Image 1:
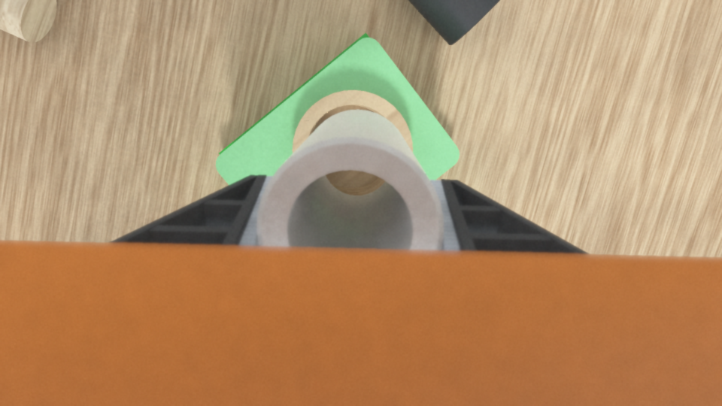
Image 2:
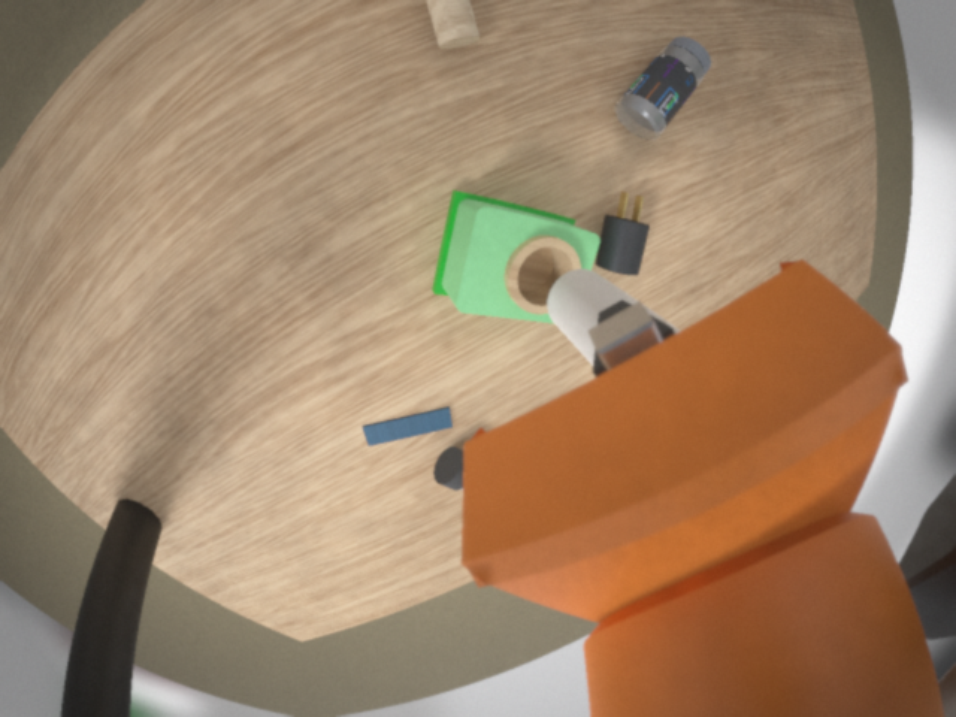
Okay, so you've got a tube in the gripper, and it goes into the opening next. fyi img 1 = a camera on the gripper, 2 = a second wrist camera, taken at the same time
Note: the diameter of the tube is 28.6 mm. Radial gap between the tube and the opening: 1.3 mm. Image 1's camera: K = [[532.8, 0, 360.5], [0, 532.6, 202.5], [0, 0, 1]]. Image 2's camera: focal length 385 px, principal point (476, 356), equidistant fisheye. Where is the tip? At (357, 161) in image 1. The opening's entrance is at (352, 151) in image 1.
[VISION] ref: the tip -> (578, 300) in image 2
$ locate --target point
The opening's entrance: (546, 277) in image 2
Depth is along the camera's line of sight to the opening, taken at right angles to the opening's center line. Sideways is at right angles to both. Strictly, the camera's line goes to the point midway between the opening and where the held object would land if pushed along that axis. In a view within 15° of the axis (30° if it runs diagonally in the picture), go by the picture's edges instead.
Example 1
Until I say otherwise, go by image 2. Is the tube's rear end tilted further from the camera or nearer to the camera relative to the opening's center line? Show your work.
If it were straight, the tube would be seen about 37° from end-on
It's seen about 33° from end-on
Its rear end leans 37 - 33 = 4° nearer to the camera, so its tip points further from the camera
So: Nearer

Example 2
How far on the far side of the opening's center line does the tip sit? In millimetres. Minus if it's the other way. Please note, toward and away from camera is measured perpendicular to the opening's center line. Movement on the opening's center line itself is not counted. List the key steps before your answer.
Tip at (578, 300), opening at (546, 277)
Gap along the axis ≈ 32.3 mm
Pushed straight in, it lands at (545, 277)
Its miss has a component of 0.1 px nearer to the camera
Scale that way ≈ 1.71 px/mm
Offset = 0.1 / 1.71 = 0.1 mm
So: -0.1

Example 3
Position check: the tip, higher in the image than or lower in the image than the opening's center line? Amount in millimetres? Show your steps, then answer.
Tip at (578, 300), opening at (546, 277)
Gap along the axis ≈ 32.3 mm
Pushed straight in, it lands at (545, 277)
Its miss has a component of 0.8 px toward the bottom of the picture
Scale that way ≈ 1.98 px/mm
Offset = 0.8 / 1.98 = 0.4 mm
So: Lower, 0.4 mm

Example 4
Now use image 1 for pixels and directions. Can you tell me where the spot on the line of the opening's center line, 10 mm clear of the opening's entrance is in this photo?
(354, 154)

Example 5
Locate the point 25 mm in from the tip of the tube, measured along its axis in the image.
(355, 178)

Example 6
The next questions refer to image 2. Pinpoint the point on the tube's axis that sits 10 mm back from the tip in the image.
(588, 309)

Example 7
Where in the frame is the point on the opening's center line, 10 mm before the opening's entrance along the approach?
(555, 283)

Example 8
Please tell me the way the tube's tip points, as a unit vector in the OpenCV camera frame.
[-0.20, -0.48, 0.86]

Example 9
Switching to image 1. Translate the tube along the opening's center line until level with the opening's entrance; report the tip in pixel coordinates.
(353, 152)

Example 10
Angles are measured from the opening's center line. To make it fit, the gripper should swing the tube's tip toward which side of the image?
Left
